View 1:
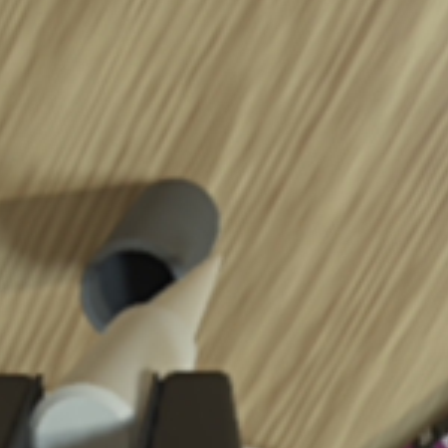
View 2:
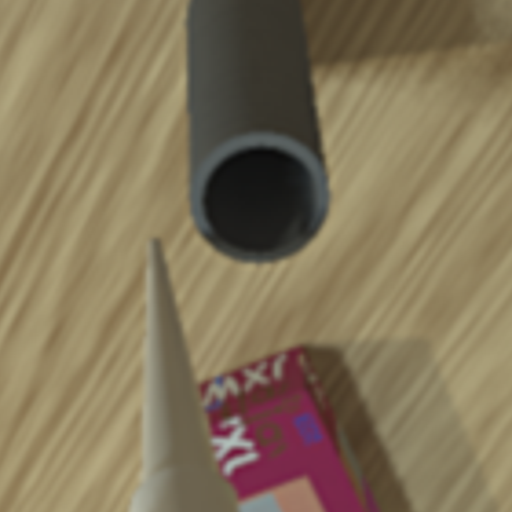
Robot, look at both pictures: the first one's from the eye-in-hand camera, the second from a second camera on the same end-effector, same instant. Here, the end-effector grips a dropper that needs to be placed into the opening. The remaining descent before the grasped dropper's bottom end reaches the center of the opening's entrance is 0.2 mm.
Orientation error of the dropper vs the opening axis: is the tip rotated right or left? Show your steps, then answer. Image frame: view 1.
Tip at [216, 258]
50 mm back along its center line: [157, 339]
If it were straight, that would be at [181, 346]
The difference has a component of 24.2 px left
At about 8.29 px/mm, that's 24.2 / 8.29 = 2.9 mm
Its back end leans asin(2.9 / 50) = 3° that way, so its tip points right
Answer: right

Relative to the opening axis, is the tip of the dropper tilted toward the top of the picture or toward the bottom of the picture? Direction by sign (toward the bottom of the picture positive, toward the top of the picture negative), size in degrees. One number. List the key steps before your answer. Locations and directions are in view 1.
Tip at [216, 258]
50 mm back along its center line: [157, 339]
If it were straight, that would be at [181, 346]
The difference has a component of 6.6 px toward the top of the picture
At about 8.02 px/mm, that's 6.6 / 8.02 = 0.8 mm
Its back end leans asin(0.8 / 50) = 1° that way, so its tip points toward the bottom of the picture
Answer: 1

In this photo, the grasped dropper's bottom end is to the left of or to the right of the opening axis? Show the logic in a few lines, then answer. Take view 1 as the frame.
Tip at [216, 258], opening at [133, 293]
Gap along the axis ≈ 0.2 mm
Pushed straight in, it lands at [216, 258]
Its miss has a component of 83.3 px right
Scale that way ≈ 6.52 px/mm
Offset = 83.3 / 6.52 = 12.8 mm
Answer: right

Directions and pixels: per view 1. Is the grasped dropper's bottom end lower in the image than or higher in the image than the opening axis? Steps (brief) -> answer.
Tip at [216, 258], opening at [133, 293]
Gap along the axis ≈ 0.2 mm
Pushed straight in, it lands at [216, 258]
Its miss has a component of 35.5 px toward the top of the picture
Scale that way ≈ 6.39 px/mm
Offset = 35.5 / 6.39 = 5.6 mm
Answer: higher
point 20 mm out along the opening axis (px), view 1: [114, 326]
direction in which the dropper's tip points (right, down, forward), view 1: [0.08, -0.28, 0.96]
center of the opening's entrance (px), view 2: [259, 200]
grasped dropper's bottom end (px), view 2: [154, 243]
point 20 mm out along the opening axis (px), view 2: [266, 280]
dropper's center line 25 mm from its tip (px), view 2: [166, 350]
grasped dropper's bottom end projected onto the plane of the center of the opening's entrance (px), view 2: [154, 243]

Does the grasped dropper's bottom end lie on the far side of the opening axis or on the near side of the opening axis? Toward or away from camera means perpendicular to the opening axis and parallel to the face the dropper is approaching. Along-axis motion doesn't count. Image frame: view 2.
far side

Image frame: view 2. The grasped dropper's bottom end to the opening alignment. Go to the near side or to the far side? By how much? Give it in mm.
5.1 mm to the near side
